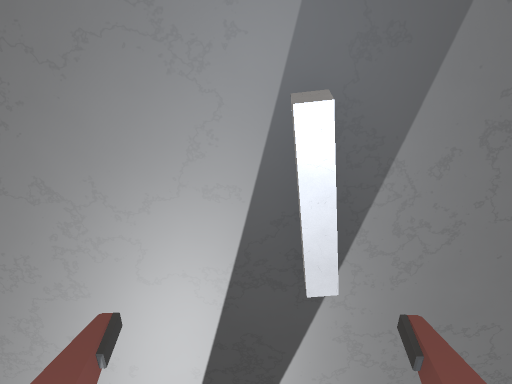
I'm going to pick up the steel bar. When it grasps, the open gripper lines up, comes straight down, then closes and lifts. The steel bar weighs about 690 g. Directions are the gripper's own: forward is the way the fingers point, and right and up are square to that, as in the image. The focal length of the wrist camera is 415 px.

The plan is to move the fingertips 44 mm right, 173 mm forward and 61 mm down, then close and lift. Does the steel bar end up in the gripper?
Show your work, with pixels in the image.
Open fingertips: (263, 201) and (376, 202)
Their height above the table: 6 mm
Way in: clear.
The fingers overlap it by 17 mm from their tips.
Width at the pads: 25 mm
Once gripped, the pads press on it about 5° from head-on.
Weight: about 690 g
Center of mass: (316, 203), 2 mm horizontally from the middle of where it's gripped
The pads can hold that.
Answer: Yes
